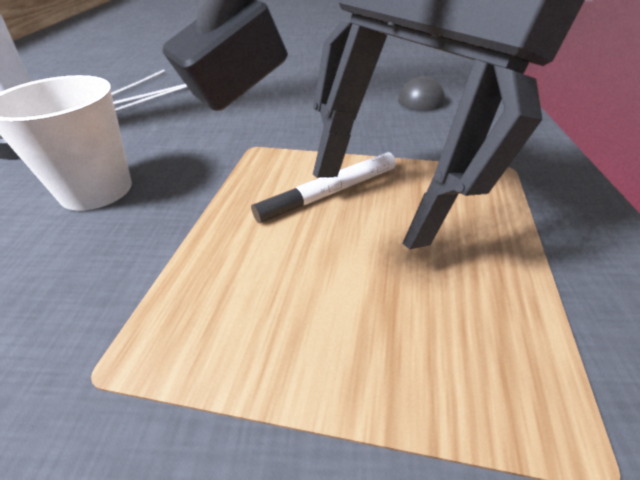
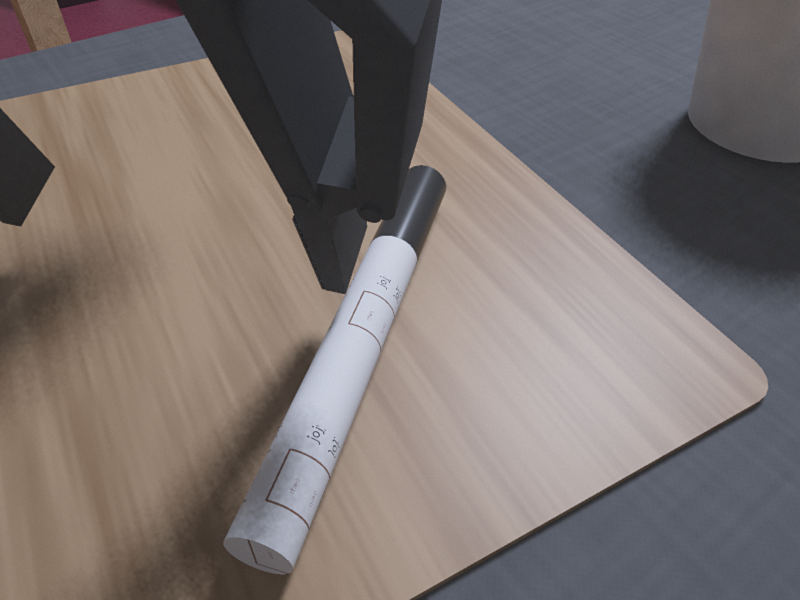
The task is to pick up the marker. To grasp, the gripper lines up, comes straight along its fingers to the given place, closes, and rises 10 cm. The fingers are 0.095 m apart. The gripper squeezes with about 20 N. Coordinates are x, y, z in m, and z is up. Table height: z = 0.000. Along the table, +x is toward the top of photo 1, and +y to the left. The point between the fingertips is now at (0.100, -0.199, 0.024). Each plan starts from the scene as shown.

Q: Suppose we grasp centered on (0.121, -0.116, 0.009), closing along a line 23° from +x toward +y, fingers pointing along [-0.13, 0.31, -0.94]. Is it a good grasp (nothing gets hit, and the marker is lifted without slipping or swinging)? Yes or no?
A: Yes

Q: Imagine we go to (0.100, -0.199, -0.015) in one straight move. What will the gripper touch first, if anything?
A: The marker

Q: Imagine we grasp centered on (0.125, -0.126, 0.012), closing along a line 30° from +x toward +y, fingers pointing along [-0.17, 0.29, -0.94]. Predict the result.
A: It's held firmly, and lifts cleanly.
